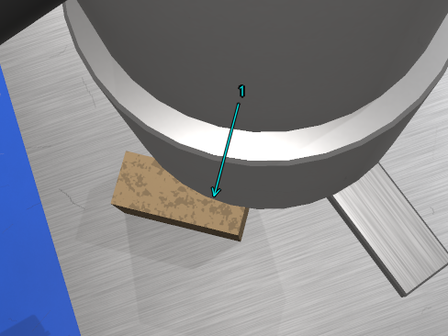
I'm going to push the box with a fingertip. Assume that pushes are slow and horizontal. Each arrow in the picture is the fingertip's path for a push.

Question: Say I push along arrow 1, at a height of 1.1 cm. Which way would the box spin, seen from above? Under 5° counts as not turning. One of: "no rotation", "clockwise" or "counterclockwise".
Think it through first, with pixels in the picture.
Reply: The push goes from (238, 103) to (214, 195).
In the picture, it goes mostly down.
The center of mass is at (185, 198).
The push's line passes right of the center of mass.
Pushing down, right of the center of mass, turns it clockwise.
Answer: clockwise
